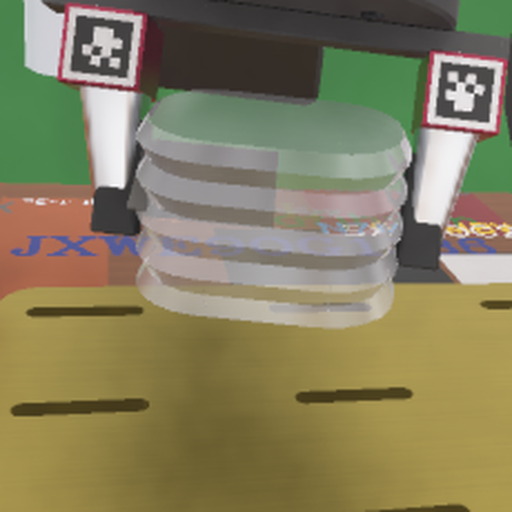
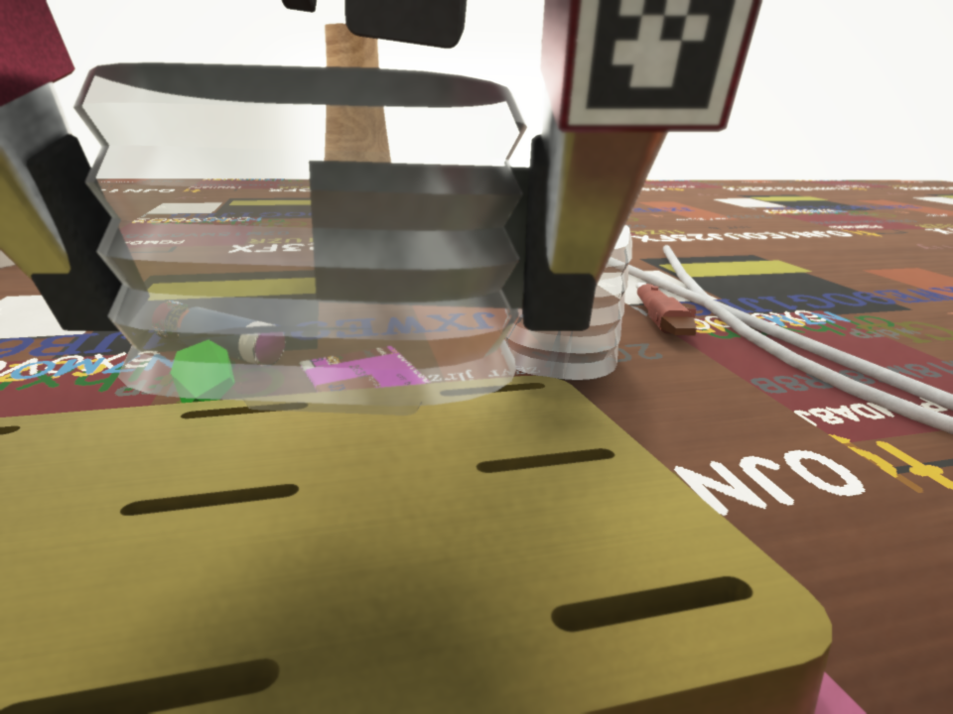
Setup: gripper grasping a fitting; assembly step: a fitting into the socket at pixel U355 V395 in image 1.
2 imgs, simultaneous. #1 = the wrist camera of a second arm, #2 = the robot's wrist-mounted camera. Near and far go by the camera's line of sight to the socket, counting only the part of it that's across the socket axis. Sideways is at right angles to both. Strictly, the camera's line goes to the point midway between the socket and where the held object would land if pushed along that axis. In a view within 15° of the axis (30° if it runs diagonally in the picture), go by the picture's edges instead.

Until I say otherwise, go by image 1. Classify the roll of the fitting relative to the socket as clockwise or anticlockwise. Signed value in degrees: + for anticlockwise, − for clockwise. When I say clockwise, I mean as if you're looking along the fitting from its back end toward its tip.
-16
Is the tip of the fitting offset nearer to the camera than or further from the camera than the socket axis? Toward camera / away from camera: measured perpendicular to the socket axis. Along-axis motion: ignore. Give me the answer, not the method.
Further
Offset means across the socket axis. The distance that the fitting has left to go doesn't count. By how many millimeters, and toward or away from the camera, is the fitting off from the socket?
2 mm away from the camera.
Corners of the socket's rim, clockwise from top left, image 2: [127, 502], [297, 482], [296, 496], [117, 517]
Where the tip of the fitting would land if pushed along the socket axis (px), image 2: [340, 508]
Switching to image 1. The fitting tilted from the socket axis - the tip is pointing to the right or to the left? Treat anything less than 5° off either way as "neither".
neither
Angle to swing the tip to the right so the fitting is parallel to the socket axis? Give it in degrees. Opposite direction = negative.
-1
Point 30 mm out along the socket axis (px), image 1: [371, 285]
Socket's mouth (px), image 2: [212, 499]
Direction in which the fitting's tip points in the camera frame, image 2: [-0.03, 0.95, 0.30]
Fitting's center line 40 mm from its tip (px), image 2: [319, 143]
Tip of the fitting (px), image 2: [332, 407]
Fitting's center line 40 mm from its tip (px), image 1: [276, 150]
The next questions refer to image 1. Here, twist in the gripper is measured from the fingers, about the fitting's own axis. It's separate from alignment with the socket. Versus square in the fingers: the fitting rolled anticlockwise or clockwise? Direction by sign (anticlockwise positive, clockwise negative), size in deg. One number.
-2
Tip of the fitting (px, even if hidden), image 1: [265, 311]
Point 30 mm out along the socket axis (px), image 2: [186, 334]
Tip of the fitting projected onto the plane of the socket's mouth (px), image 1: [259, 378]
